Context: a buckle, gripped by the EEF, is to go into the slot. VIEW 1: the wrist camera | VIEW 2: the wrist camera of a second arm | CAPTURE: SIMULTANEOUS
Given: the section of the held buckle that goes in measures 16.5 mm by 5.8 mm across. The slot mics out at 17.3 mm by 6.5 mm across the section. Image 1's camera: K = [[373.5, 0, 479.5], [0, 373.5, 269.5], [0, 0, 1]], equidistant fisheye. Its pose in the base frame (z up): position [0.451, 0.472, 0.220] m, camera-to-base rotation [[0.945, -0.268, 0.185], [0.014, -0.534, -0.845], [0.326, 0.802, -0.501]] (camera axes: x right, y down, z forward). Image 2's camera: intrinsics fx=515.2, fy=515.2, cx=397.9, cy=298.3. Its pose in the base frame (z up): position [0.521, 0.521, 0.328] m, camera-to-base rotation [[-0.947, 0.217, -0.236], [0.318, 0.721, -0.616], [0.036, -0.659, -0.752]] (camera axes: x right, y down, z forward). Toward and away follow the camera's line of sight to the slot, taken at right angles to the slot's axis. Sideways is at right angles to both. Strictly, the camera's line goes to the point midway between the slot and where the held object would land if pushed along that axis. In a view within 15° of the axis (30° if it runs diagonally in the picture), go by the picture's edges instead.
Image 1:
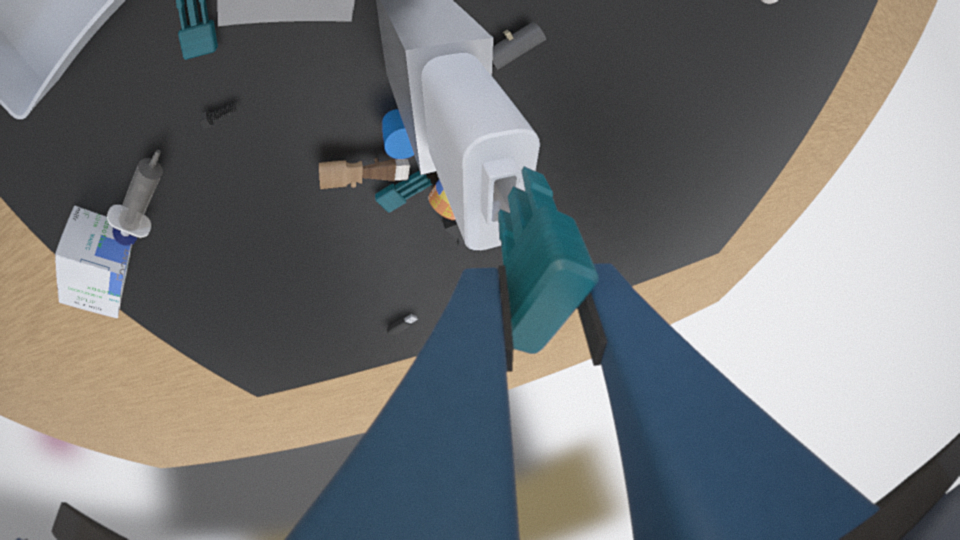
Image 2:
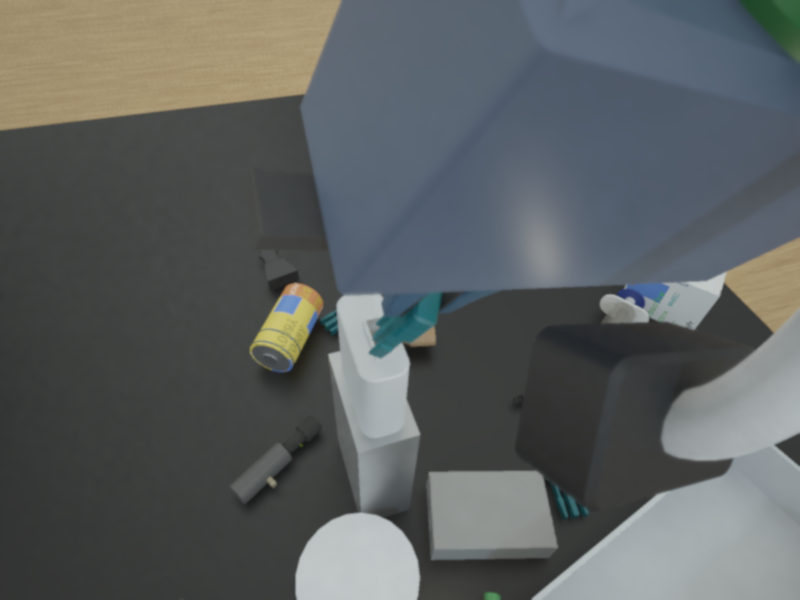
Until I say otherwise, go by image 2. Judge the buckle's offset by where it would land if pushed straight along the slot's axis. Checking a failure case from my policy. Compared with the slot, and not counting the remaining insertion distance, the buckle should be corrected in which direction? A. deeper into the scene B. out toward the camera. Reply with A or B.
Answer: A
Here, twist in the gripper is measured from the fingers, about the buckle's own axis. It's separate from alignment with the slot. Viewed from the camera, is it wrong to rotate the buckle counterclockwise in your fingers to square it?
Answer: No
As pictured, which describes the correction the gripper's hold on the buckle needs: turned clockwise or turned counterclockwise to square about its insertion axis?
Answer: It needs to be turned counterclockwise.
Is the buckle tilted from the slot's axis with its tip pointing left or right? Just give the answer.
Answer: left
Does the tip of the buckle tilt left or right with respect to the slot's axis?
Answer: left
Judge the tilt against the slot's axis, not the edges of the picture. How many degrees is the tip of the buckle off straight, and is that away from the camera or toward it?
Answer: 15°, away from the camera
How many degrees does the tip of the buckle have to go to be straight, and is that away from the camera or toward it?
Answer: 15°, toward the camera
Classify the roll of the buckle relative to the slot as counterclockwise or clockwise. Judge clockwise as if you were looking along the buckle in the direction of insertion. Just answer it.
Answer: clockwise
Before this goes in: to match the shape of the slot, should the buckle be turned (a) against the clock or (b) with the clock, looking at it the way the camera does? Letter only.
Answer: a
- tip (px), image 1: [520, 194]
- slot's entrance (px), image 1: [503, 199]
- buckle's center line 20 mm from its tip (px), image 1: [530, 236]
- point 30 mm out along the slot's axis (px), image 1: [549, 290]
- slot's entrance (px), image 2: [378, 334]
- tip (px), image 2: [378, 339]
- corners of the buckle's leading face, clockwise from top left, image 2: [376, 321], [389, 326], [381, 359], [368, 354]
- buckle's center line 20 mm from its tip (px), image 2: [400, 321]
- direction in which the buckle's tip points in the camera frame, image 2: [-0.43, 0.40, 0.81]
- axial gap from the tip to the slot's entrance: 5.2 mm
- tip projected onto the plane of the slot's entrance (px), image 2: [378, 347]
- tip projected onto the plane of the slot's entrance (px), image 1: [512, 181]
